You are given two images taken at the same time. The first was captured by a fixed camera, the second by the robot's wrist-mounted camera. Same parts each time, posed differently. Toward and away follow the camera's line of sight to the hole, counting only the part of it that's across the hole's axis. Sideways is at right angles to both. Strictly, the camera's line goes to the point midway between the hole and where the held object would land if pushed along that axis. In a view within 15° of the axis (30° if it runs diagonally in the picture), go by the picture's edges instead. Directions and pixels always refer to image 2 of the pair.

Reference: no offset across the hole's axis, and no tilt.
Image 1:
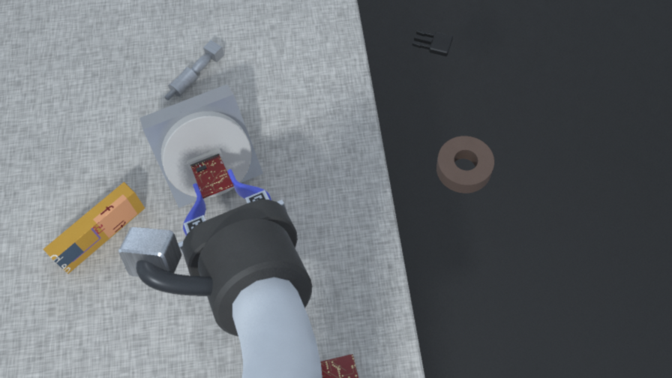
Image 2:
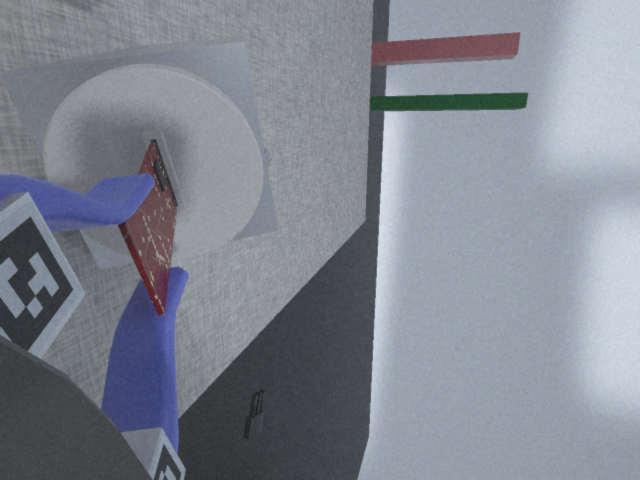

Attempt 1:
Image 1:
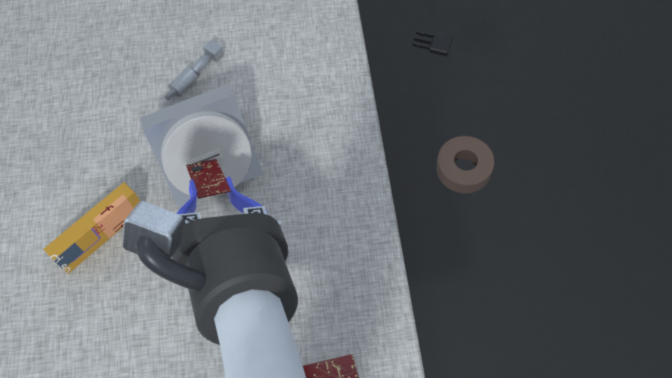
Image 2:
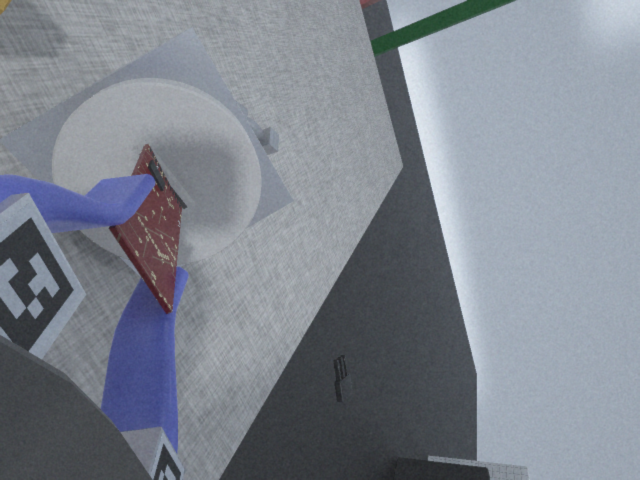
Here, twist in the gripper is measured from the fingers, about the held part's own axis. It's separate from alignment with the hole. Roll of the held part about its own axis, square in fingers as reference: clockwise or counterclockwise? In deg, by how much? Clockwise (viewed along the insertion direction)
8 degrees counterclockwise
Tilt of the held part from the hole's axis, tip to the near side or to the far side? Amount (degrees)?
1 degree to the near side
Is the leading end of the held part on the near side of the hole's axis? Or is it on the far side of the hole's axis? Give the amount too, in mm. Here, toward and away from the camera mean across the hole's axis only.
5 mm to the near side
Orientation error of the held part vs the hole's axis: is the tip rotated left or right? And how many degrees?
1 degree right
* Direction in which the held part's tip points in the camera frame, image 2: [-0.26, -0.50, 0.82]
